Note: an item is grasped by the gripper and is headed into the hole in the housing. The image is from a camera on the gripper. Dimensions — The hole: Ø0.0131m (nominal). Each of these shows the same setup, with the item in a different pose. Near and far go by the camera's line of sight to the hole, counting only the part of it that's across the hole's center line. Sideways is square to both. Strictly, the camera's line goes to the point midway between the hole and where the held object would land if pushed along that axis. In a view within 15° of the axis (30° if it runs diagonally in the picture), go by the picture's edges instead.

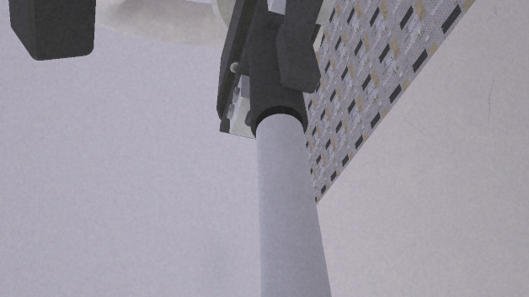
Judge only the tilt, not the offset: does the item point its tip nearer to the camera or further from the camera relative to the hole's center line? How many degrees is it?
0°
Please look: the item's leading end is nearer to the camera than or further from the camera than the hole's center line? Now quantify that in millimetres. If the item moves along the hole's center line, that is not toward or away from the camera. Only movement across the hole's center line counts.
0.0 mm
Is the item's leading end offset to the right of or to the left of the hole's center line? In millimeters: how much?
left, 0.1 mm
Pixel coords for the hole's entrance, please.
x=279, y=125
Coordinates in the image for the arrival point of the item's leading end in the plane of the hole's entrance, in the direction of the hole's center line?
x=278, y=125
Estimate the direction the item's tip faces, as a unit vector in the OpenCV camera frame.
[0.00, -0.65, 0.76]
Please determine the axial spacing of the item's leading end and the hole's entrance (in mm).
3.3 mm

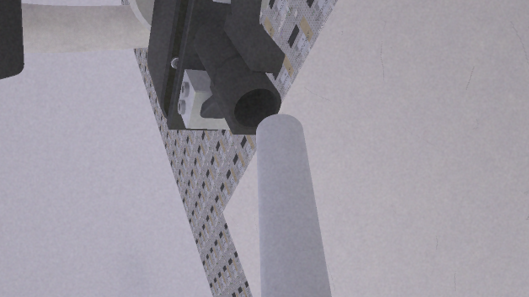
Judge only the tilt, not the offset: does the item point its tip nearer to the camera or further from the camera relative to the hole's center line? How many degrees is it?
further, 9°
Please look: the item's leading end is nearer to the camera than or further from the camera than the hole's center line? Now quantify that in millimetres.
further, 1.3 mm
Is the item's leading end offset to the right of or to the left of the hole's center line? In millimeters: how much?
right, 2.0 mm
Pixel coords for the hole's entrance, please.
x=256, y=108
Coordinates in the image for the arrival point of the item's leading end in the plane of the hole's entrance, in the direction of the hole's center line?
x=263, y=107
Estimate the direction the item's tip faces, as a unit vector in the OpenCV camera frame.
[0.00, -0.65, 0.76]
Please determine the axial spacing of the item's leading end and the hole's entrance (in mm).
12.4 mm

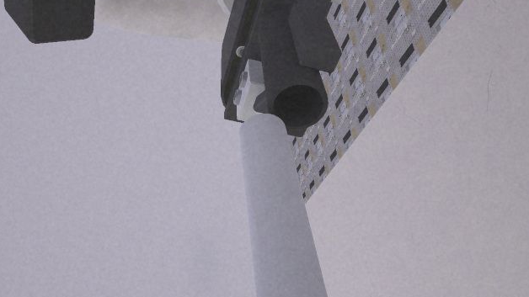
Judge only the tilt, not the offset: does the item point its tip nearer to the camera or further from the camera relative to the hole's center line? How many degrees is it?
nearer, 1°
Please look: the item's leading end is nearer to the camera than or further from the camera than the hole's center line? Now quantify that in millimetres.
further, 5.3 mm
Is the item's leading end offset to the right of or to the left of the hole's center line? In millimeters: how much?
left, 10.3 mm
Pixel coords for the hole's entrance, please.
x=298, y=106
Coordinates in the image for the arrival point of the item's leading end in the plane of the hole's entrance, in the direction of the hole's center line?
x=262, y=128
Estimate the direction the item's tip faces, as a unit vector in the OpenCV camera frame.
[-0.08, -0.65, 0.76]
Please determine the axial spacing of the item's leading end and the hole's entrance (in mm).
1.7 mm

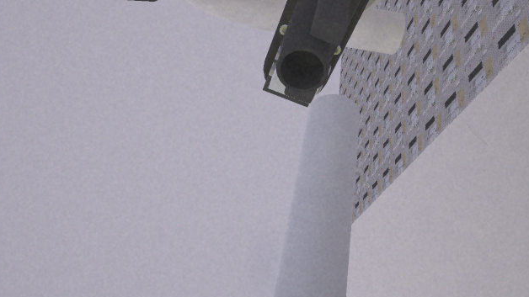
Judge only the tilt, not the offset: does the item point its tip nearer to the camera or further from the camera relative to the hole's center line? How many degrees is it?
nearer, 9°
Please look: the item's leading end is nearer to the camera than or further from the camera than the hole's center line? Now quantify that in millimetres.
nearer, 2.8 mm
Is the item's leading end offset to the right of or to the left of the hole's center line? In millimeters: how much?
right, 10.6 mm
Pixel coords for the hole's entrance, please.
x=301, y=70
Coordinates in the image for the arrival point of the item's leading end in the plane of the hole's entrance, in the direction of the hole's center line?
x=339, y=68
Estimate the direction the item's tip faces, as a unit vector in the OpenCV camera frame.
[0.22, -0.74, 0.64]
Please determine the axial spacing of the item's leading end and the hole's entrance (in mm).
23.7 mm

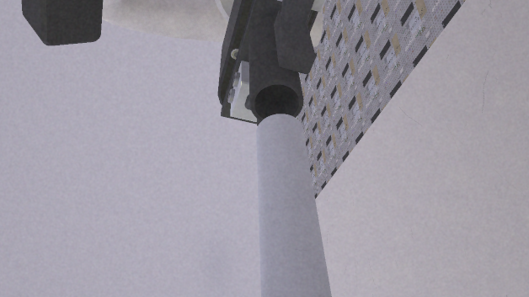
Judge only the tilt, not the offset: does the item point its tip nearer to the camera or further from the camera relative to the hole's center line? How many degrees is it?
0°
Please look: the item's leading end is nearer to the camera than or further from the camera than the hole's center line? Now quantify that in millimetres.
0.0 mm
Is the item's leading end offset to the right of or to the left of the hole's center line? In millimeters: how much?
0.0 mm
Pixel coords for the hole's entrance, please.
x=276, y=103
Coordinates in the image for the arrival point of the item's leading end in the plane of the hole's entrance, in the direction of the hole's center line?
x=276, y=103
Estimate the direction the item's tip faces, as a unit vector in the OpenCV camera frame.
[0.00, -0.65, 0.76]
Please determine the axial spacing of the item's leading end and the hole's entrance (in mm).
13.9 mm

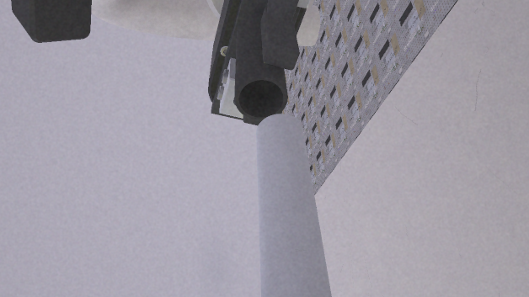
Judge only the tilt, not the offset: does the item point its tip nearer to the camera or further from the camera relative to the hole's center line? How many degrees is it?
0°
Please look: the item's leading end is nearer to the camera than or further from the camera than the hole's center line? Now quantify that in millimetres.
further, 0.9 mm
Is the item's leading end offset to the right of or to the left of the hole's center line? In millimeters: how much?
right, 4.4 mm
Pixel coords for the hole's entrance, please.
x=261, y=99
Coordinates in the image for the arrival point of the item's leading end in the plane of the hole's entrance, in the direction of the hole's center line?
x=276, y=100
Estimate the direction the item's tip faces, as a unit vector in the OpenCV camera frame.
[0.00, -0.65, 0.76]
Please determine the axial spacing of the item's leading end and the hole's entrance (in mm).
15.6 mm

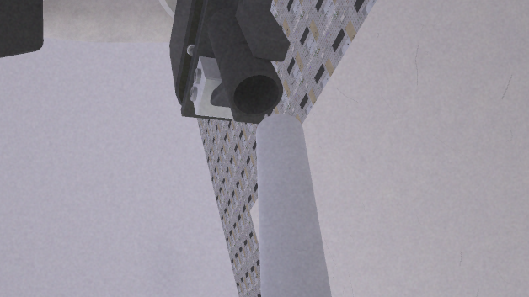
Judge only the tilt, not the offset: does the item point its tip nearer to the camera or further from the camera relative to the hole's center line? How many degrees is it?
further, 5°
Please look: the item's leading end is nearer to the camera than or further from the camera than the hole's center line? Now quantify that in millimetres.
further, 4.9 mm
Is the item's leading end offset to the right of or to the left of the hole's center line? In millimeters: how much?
right, 1.9 mm
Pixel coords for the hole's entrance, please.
x=256, y=95
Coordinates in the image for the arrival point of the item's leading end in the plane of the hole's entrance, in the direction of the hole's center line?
x=267, y=105
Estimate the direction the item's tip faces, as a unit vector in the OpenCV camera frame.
[0.00, -0.65, 0.76]
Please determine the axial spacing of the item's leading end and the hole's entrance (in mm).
13.2 mm

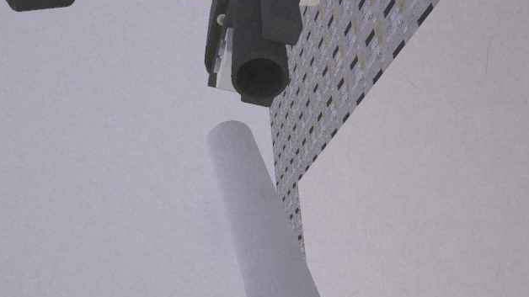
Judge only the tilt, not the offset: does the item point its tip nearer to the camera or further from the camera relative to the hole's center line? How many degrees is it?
further, 7°
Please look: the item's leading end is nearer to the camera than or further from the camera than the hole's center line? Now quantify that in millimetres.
further, 10.7 mm
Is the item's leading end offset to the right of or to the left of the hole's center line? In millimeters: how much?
left, 8.2 mm
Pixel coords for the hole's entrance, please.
x=260, y=78
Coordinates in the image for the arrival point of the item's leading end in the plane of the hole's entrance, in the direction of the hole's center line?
x=230, y=109
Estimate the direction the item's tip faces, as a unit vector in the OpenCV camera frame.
[-0.23, -0.61, 0.76]
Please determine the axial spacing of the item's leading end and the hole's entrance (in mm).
12.8 mm
